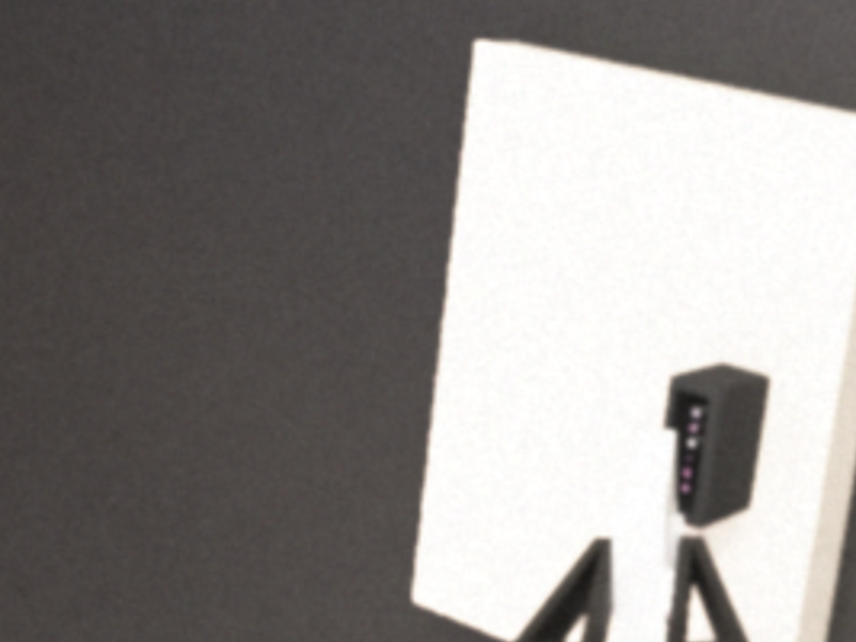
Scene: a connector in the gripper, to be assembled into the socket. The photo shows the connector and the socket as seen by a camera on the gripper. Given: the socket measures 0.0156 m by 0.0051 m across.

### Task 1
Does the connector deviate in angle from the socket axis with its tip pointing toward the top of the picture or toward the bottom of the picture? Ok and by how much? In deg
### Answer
18° up
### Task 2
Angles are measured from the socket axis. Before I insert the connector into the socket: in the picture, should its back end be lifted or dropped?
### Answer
Lifted
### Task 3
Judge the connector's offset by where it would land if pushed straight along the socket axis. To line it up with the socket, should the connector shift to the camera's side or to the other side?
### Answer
the other side
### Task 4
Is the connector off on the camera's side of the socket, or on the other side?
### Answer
the camera's side
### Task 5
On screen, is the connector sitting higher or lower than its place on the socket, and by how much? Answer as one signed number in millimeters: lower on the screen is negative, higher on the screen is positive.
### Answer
-3 mm
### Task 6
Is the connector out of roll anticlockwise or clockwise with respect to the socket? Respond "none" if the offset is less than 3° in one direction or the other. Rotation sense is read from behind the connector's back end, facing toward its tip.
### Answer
anticlockwise
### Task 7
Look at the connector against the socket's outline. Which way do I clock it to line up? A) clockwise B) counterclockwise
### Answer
A
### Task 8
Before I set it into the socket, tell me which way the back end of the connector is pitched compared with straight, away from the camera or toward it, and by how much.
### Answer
Toward the camera by 25°
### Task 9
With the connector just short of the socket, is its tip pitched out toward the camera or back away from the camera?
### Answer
Back away from the camera
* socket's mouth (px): (684, 452)
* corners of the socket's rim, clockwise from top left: (675, 388), (710, 398), (692, 517), (658, 505)
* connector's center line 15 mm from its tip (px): (648, 540)
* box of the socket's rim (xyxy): [658, 388, 710, 517]
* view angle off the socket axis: 34°
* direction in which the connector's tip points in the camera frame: [-0.03, -0.28, 0.96]
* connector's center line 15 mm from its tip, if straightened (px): (580, 517)
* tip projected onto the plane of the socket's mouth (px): (711, 470)
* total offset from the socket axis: 4 mm
